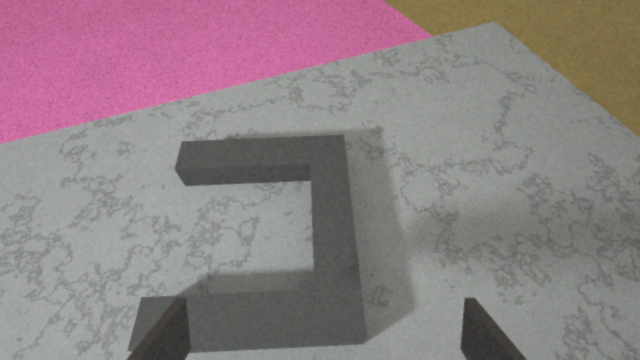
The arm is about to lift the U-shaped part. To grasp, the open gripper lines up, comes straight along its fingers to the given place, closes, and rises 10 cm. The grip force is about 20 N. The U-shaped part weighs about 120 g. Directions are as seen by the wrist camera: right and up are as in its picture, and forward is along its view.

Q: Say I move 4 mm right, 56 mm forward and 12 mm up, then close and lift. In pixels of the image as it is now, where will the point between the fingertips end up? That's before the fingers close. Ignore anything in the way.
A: (330, 251)

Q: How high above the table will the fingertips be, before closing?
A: 23 mm

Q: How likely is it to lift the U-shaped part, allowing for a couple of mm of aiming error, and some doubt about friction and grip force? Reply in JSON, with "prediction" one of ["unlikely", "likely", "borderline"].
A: {"prediction": "borderline"}
